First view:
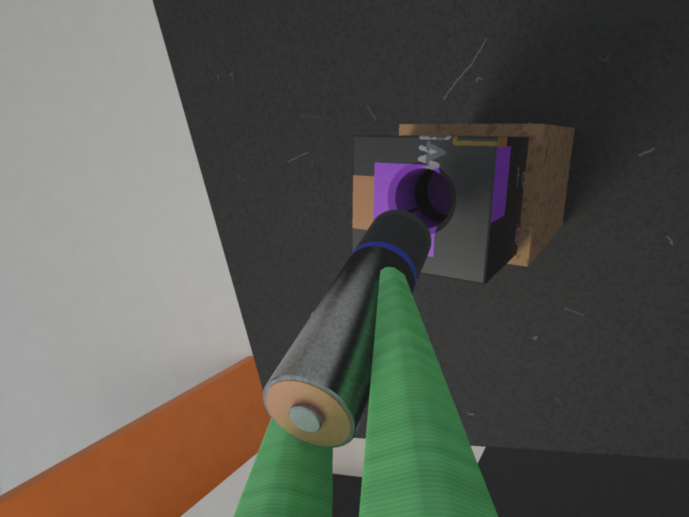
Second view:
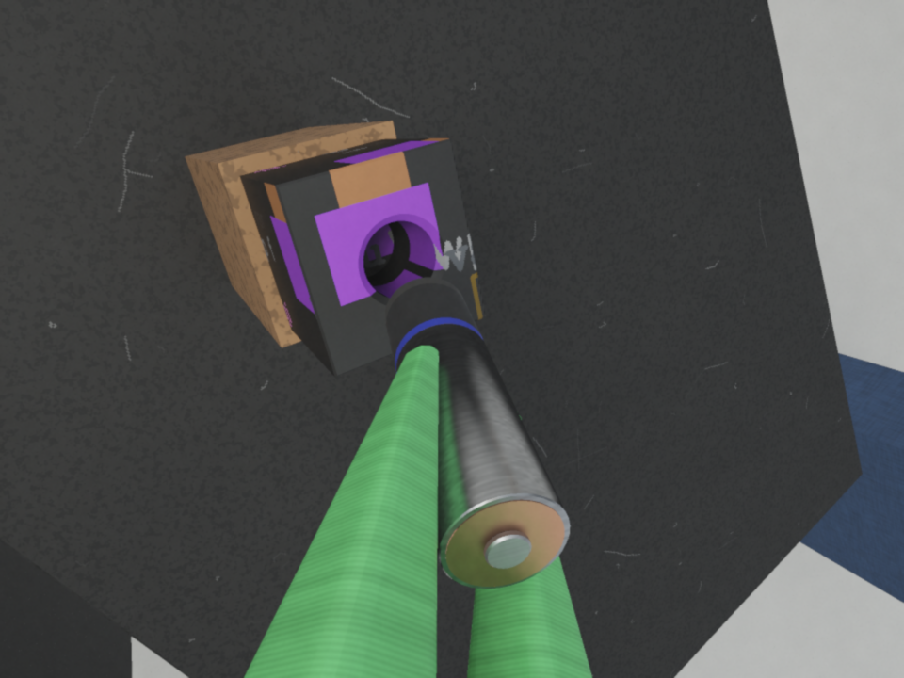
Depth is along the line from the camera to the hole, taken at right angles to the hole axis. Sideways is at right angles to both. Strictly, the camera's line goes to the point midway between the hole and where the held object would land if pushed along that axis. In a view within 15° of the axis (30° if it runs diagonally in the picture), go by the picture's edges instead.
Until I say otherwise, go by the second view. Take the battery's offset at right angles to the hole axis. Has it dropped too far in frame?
Yes

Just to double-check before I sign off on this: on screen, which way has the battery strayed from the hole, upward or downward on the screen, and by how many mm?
Downward, 8.9 mm

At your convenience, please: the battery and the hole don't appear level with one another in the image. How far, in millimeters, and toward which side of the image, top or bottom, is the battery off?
Toward the bottom, 8.9 mm

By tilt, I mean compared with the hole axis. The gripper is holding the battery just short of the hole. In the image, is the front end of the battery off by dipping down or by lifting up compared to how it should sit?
up

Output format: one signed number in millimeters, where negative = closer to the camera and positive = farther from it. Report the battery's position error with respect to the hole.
-2.1

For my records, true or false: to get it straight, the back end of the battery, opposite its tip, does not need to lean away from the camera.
False

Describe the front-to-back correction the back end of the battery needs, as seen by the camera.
Leaning away from the camera

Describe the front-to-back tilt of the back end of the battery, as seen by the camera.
Leaning toward the camera
